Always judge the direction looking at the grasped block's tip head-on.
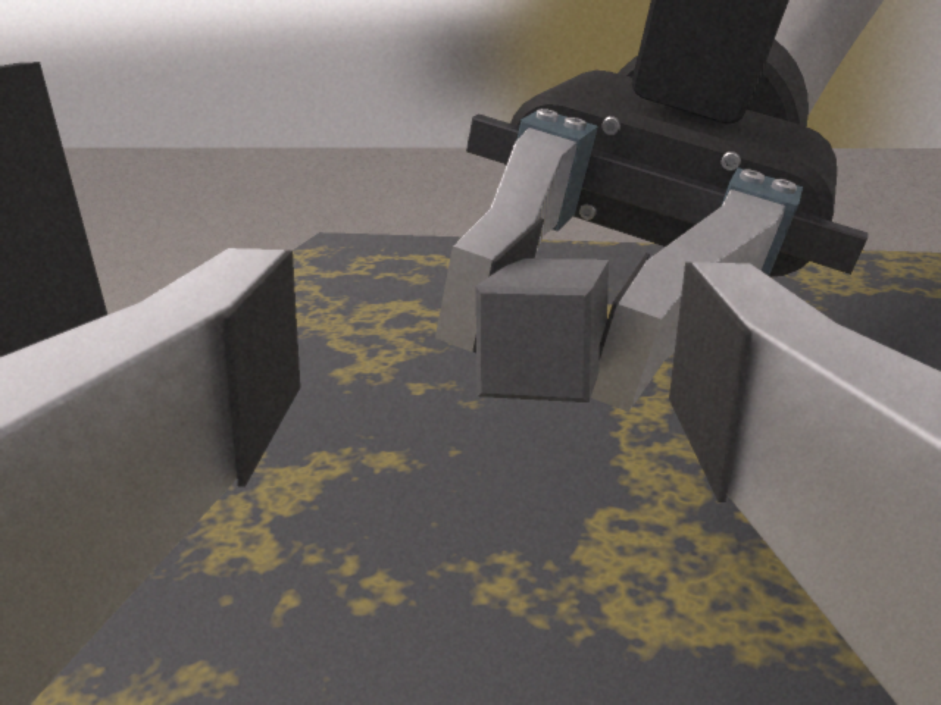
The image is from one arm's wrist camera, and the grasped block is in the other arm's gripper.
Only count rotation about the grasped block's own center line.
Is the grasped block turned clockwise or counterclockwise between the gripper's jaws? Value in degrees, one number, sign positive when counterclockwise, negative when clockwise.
17
